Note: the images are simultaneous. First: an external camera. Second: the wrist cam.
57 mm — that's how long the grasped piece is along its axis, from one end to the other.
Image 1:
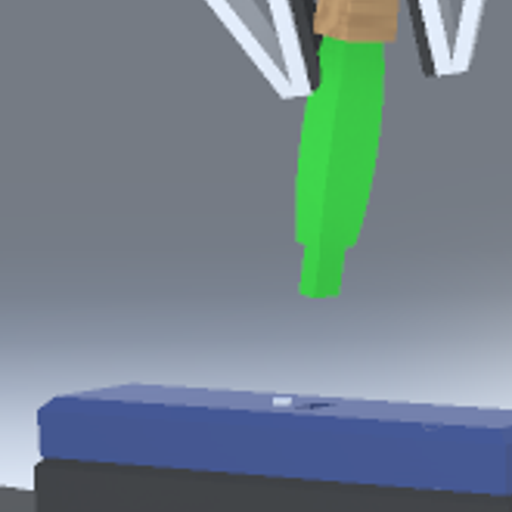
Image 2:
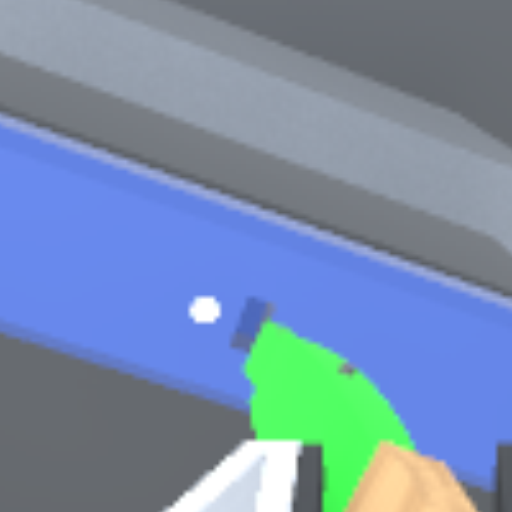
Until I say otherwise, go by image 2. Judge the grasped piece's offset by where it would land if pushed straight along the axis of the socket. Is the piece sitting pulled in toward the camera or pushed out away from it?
Pulled in toward the camera, 1.3 mm.
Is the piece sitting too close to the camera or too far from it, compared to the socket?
Too close
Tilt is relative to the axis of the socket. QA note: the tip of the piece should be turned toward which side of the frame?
Right
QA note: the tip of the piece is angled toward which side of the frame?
Left
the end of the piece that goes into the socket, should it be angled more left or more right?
right
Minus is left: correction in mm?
-0.7 mm
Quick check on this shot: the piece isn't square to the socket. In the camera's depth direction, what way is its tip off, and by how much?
Toward the camera, 6.8°
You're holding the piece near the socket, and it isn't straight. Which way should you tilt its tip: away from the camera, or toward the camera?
away
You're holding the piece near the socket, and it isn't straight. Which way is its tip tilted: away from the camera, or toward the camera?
toward
